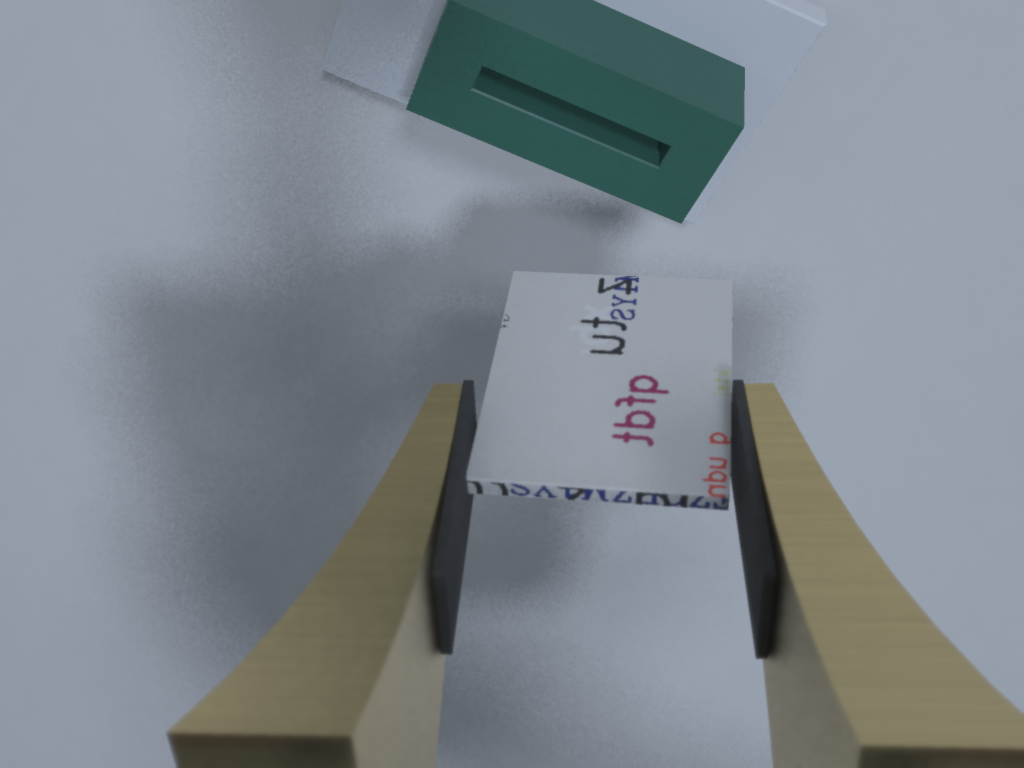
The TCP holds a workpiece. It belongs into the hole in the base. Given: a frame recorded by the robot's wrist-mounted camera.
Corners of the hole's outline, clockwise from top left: (482, 67), (670, 147), (658, 167), (472, 89)
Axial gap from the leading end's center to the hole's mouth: 0.026 m
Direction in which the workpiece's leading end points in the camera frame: [0.14, -0.66, 0.73]
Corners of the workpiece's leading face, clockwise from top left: (513, 269), (732, 279), (731, 294), (514, 284)
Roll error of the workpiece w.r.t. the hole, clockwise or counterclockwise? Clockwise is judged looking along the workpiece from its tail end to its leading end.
Counterclockwise
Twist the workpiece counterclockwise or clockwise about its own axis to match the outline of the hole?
Clockwise
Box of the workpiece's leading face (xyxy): [513, 269, 732, 294]
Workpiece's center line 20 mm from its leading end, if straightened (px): (606, 413)
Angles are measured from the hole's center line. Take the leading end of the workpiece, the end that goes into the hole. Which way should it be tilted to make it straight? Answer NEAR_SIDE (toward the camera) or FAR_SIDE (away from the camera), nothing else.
NEAR_SIDE
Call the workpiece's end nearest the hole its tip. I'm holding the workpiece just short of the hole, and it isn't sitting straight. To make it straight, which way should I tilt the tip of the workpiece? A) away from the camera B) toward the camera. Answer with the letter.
B
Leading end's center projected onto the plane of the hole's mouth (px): (637, 148)
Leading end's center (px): (622, 282)
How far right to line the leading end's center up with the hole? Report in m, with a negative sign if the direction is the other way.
-0.009
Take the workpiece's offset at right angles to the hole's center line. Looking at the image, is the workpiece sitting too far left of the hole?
No
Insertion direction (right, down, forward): [0.14, -0.70, 0.70]
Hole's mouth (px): (572, 118)
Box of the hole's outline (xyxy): [472, 67, 670, 167]
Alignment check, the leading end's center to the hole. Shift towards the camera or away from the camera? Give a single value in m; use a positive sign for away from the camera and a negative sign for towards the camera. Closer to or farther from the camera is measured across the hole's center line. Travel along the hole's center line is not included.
-0.003
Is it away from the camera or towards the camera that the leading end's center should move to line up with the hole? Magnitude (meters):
Towards, 0.003 m
